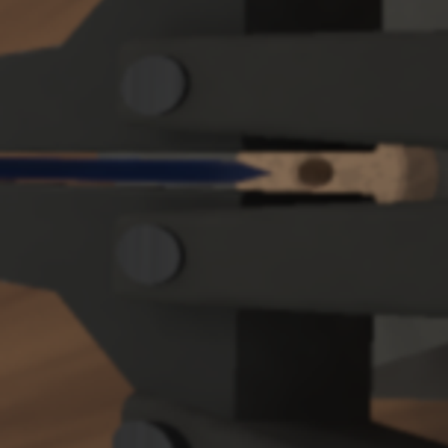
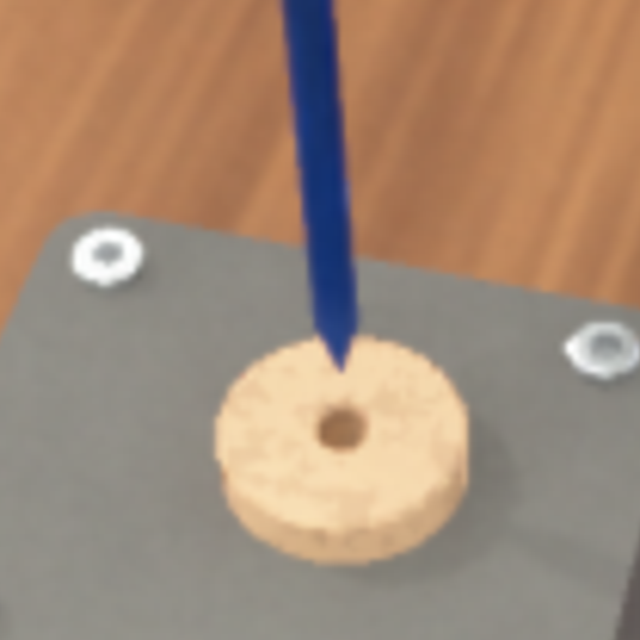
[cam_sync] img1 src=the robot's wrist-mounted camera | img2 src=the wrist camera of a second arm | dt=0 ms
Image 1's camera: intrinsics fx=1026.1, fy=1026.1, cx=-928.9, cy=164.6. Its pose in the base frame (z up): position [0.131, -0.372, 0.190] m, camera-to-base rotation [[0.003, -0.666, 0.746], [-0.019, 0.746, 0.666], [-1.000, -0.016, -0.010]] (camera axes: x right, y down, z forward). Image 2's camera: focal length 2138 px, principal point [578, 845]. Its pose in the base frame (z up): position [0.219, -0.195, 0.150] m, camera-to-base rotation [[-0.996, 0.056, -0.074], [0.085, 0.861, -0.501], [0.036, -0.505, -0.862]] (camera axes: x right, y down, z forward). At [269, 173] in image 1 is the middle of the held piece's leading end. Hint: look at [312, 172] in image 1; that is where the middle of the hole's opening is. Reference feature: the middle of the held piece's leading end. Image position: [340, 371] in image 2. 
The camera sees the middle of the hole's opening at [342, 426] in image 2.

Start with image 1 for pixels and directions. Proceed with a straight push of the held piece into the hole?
Yes. It's lined up and straight, so slide it straight in.
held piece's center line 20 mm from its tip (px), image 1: [104, 170]
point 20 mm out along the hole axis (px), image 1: [147, 170]
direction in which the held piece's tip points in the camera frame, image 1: [1.00, 0.02, 0.01]
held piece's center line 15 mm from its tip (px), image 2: [324, 192]
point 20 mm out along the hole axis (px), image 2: [322, 197]
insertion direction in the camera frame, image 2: [-0.04, 0.50, 0.86]
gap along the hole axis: 5.3 mm
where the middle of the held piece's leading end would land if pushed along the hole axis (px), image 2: [345, 426]
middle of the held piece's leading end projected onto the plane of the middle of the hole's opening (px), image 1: [313, 173]
